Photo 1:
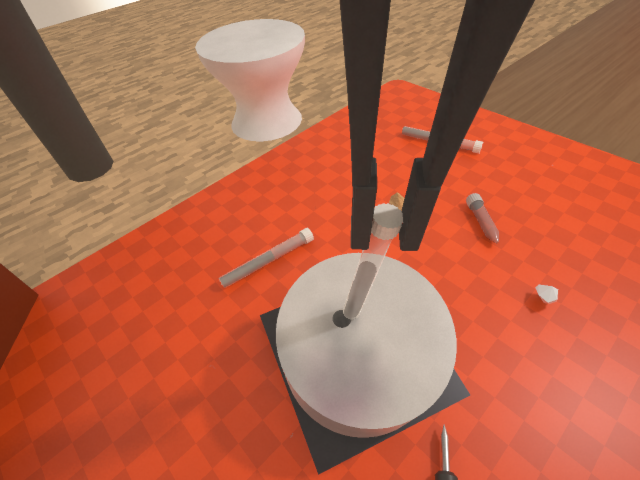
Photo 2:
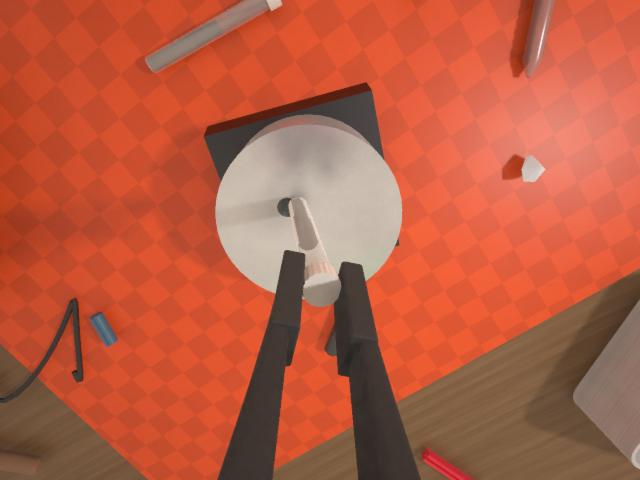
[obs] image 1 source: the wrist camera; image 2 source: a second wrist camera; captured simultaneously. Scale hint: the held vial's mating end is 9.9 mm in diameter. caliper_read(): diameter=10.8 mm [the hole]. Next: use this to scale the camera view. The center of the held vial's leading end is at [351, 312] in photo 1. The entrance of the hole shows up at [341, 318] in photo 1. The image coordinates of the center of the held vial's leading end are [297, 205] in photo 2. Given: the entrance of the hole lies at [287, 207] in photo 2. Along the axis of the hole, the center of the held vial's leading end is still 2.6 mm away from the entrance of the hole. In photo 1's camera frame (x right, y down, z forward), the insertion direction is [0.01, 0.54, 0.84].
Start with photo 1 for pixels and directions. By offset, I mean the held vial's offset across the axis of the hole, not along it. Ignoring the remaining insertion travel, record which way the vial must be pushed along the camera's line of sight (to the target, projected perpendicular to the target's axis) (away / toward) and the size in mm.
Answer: Toward, 4 mm
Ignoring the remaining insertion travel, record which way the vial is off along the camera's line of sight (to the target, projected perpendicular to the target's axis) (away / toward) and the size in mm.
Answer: Away, 4 mm
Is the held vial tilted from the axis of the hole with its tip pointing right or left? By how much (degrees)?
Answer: 5° left
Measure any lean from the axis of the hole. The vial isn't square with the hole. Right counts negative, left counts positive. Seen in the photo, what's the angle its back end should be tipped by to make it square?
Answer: 5°
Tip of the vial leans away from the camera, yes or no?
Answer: No
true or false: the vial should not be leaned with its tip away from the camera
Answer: false
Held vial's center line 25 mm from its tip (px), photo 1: [358, 291]
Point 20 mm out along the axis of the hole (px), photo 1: [343, 304]
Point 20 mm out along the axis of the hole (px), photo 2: [285, 221]
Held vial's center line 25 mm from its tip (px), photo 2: [302, 221]
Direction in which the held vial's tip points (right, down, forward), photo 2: [-0.14, -0.39, 0.91]
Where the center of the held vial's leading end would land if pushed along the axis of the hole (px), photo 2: [297, 203]
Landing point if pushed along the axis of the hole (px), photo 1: [350, 313]
